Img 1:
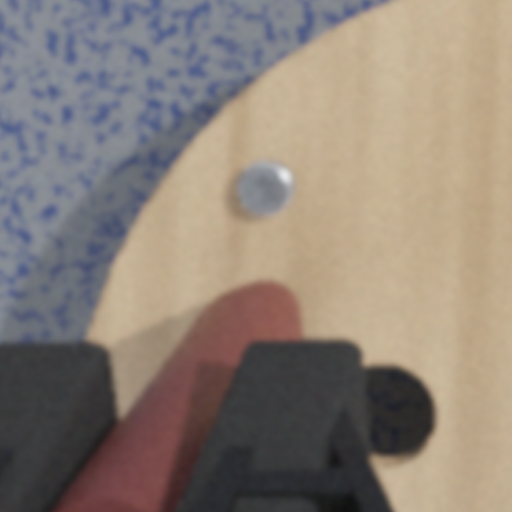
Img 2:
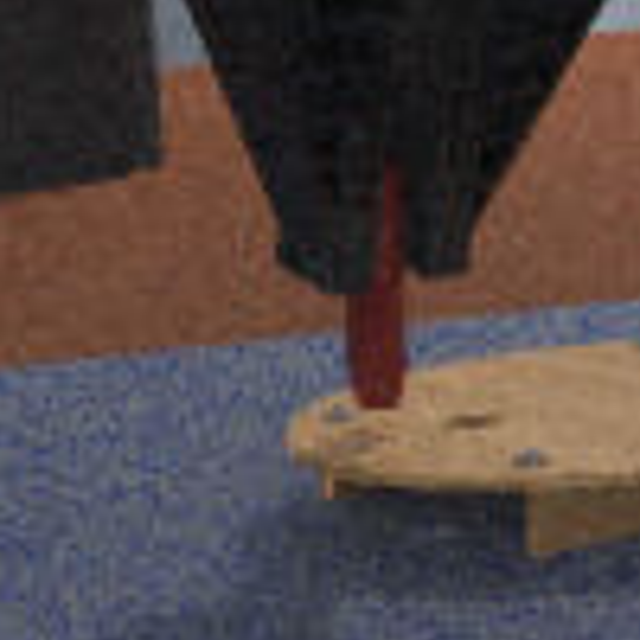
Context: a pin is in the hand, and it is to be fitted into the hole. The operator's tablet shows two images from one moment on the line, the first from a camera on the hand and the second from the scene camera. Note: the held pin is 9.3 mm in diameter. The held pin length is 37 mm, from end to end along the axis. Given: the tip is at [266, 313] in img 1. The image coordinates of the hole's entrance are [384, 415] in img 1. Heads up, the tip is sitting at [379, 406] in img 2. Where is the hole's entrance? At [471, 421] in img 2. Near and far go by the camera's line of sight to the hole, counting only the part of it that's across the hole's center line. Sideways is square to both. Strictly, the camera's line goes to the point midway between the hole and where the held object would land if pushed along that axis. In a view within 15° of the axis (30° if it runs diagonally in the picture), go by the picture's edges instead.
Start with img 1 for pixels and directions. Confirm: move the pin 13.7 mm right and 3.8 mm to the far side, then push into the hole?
Not yet. Swing the pin's rear end 3° left, pivoting on its tip. Then make that move, and guide it straight in.
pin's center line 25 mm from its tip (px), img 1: [171, 464]
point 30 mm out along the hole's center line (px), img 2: [454, 227]
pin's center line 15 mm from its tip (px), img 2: [375, 310]
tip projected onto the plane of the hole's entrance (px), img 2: [380, 425]
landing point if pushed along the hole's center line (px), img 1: [275, 301]
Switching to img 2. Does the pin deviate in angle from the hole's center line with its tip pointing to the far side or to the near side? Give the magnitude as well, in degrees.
far side, 1°
